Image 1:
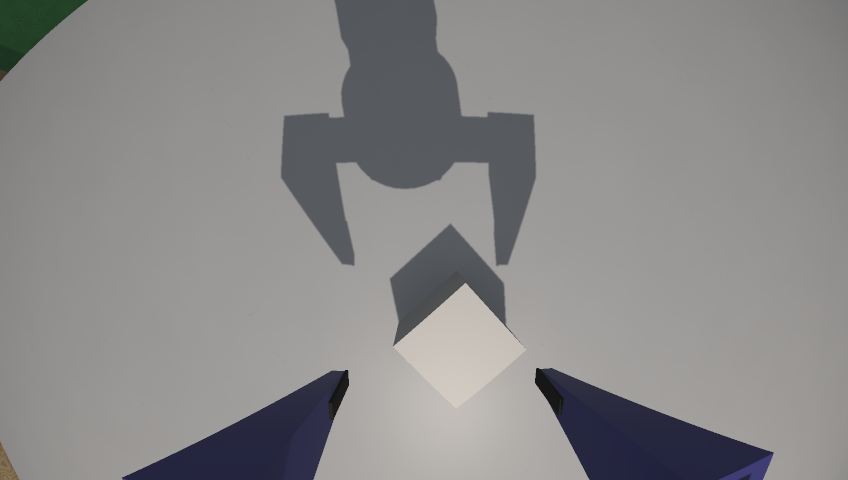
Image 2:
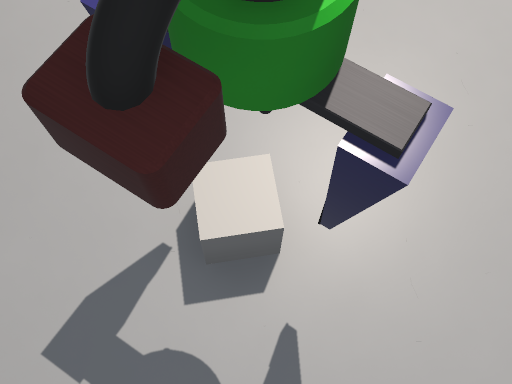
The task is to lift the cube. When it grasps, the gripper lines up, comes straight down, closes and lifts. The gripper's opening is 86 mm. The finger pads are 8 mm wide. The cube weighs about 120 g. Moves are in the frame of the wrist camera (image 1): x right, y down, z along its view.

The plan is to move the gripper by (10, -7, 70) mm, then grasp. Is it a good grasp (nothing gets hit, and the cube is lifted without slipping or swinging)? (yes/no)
yes
